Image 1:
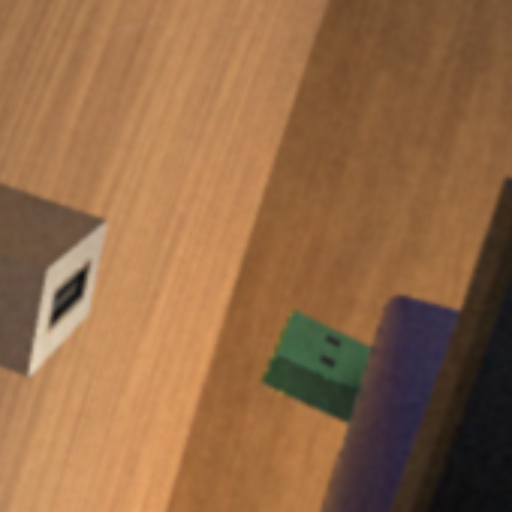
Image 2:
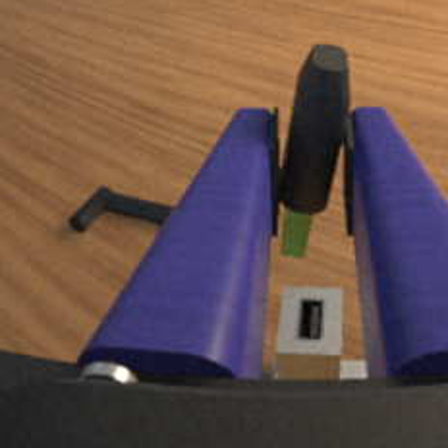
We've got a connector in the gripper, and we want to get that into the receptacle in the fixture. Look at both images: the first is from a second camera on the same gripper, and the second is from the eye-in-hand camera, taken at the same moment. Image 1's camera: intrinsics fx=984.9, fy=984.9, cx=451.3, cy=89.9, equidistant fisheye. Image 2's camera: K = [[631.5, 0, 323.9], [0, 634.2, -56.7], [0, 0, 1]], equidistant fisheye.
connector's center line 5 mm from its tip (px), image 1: x=316, y=363
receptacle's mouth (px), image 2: x=310, y=319
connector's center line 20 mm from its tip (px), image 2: x=310, y=153
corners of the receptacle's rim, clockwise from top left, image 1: x=54, y=292, x=90, y=260, x=83, y=295, x=47, y=330
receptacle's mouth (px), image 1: x=69, y=294
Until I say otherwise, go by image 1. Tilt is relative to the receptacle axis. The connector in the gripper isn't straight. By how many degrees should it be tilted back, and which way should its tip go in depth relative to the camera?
5°, tip away from the camera
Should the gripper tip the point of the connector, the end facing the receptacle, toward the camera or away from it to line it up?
Away from it
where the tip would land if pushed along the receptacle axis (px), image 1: x=68, y=276
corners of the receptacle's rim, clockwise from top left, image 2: x=301, y=299, x=323, y=300, x=320, y=339, x=297, y=338
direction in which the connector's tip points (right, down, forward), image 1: [-0.89, -0.45, -0.08]
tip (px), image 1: x=276, y=344
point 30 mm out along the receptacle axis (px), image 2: x=308, y=213
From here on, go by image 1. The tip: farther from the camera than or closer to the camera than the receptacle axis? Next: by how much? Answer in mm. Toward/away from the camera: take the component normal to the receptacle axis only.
3.0 mm closer
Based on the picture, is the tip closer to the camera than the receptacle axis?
yes
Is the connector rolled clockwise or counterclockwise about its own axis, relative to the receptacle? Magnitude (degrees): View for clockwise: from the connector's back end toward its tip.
4° counterclockwise
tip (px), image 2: x=292, y=237
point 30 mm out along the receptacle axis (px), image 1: x=312, y=372
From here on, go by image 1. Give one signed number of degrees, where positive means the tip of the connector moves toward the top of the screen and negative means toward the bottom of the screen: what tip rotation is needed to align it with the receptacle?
-9
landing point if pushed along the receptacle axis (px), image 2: x=296, y=324
